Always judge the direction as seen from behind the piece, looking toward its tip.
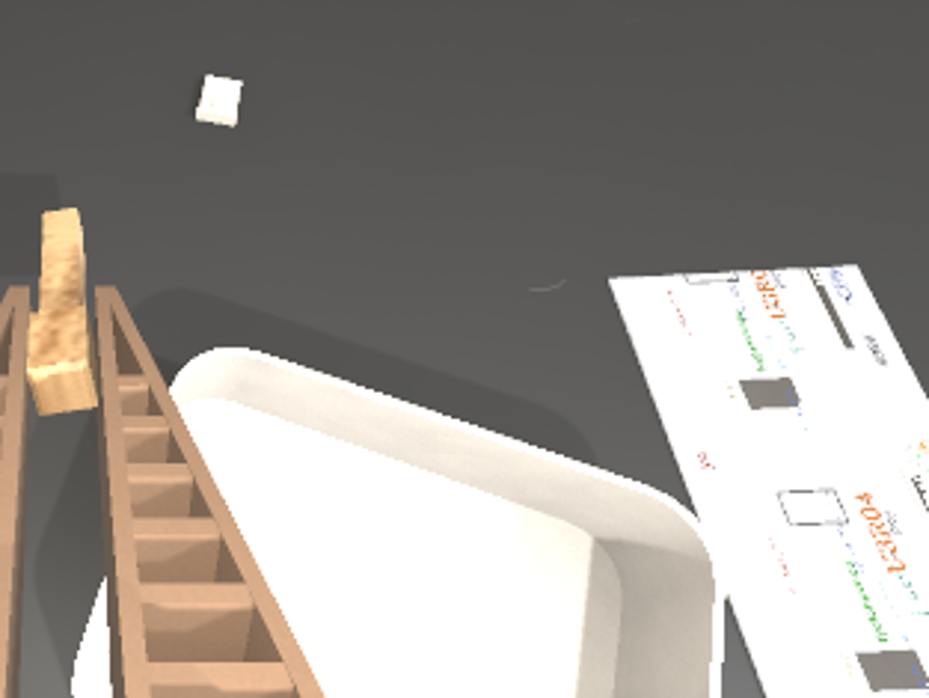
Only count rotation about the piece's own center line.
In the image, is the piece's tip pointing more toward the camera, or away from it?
Away
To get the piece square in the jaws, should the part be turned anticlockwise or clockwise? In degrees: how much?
Clockwise, 11°
